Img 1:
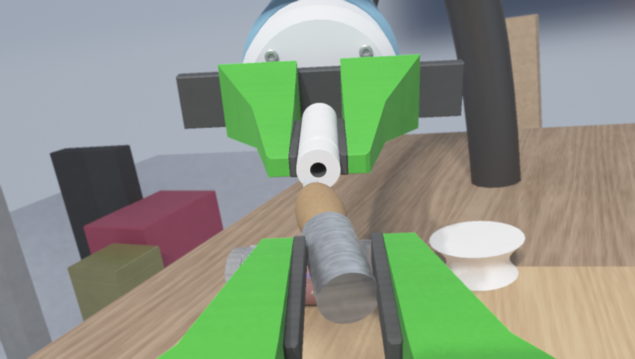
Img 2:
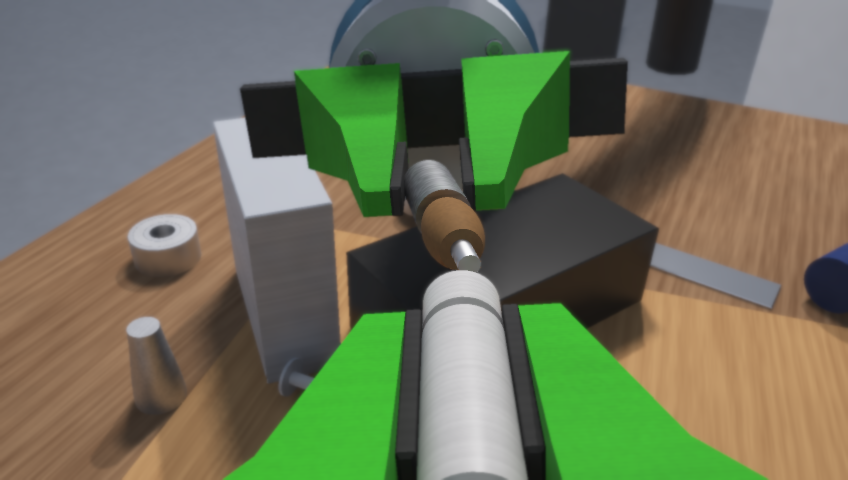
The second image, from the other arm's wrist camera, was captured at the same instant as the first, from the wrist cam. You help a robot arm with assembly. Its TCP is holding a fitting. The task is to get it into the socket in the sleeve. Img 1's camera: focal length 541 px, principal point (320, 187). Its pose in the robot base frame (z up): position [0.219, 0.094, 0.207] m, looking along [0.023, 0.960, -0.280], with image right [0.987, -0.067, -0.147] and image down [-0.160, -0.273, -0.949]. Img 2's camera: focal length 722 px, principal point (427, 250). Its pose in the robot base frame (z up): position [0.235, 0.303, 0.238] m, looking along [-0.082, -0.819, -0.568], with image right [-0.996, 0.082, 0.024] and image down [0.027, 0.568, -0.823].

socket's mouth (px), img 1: (318, 170)
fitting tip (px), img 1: (310, 183)
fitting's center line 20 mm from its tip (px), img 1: (325, 228)
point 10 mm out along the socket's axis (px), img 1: (317, 187)
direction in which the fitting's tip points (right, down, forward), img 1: [-0.16, -0.45, 0.88]
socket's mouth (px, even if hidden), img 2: (461, 304)
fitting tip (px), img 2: (469, 265)
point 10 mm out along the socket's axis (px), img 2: (459, 271)
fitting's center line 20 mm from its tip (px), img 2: (446, 220)
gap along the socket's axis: 10.0 mm
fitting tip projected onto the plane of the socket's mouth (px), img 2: (472, 297)
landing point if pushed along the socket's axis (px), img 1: (311, 166)
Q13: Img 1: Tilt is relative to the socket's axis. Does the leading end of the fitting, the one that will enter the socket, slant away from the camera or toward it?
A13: toward
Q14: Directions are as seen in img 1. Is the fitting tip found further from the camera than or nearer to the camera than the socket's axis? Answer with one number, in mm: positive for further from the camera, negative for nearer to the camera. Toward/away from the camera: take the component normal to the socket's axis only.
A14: -0.8
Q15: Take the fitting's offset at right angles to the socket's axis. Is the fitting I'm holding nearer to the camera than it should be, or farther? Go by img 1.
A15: It's nearer than it should be.
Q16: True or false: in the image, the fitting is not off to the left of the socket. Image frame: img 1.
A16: False
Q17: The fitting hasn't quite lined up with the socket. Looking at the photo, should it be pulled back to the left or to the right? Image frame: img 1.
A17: It should be pulled back to the right.
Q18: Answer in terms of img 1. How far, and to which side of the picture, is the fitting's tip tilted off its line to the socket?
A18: 10.0° to the left
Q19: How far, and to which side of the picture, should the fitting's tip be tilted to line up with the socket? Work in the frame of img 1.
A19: 10.0° to the right
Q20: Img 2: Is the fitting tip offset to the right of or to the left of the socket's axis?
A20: right
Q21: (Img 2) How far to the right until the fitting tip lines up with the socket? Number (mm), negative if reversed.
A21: -1.6
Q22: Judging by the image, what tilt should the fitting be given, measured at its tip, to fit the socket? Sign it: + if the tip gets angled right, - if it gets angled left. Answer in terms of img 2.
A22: -9.8°
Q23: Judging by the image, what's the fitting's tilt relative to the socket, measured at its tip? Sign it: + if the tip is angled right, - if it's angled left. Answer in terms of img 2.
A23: 9.8°
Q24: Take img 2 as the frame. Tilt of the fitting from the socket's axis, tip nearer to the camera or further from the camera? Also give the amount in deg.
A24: 2.3° nearer
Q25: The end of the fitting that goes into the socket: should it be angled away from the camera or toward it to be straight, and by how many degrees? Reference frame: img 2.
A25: Away from the camera, 2.3°
